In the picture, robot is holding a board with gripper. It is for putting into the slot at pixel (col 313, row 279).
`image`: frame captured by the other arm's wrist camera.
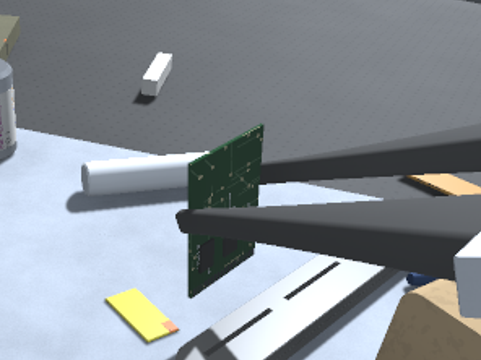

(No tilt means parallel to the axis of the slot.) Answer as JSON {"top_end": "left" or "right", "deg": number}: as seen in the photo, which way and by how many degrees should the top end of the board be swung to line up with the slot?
{"top_end": "right", "deg": 6}
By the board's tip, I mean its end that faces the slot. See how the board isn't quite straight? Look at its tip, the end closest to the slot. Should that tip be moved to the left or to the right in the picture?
Left
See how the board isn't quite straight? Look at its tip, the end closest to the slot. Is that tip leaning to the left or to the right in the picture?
Right
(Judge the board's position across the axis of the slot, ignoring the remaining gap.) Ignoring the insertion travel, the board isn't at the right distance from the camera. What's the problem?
It's too close to the camera.
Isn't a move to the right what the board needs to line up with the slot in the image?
Yes
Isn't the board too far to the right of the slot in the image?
No
